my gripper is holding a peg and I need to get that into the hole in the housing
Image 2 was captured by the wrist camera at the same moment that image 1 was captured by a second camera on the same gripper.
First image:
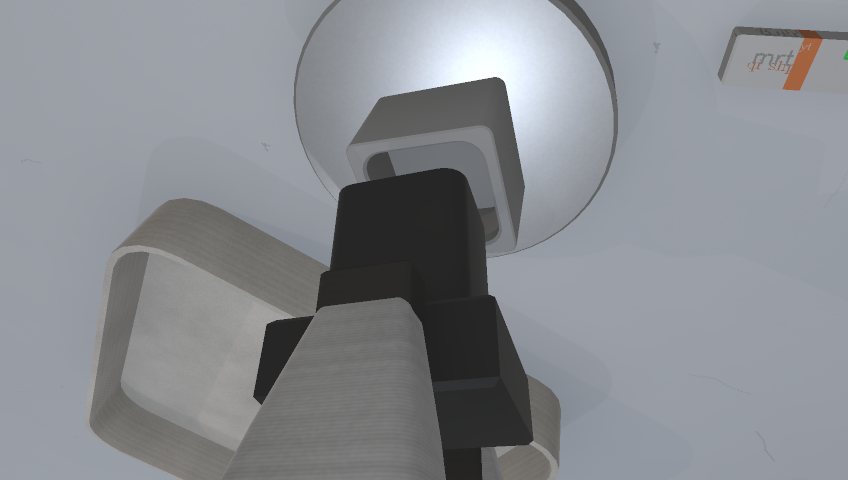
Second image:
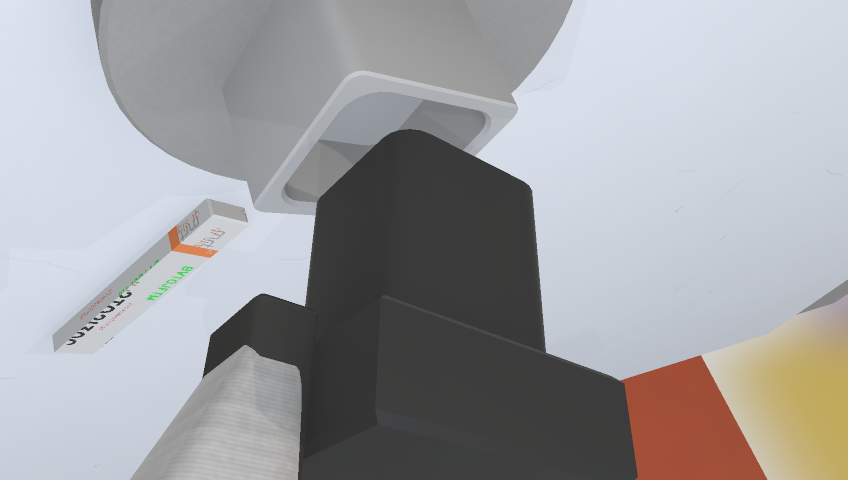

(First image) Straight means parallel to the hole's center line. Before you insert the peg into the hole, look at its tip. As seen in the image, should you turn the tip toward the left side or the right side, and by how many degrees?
The right side, 16 degrees

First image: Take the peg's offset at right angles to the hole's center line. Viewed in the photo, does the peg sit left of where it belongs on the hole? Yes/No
Yes

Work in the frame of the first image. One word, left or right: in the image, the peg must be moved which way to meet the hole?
right

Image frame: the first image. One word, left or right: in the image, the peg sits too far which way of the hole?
left

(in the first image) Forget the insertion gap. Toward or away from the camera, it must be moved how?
Away from the camera

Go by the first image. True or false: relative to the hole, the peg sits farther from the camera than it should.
False

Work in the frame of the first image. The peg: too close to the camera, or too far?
Too close

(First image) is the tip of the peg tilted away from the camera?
no
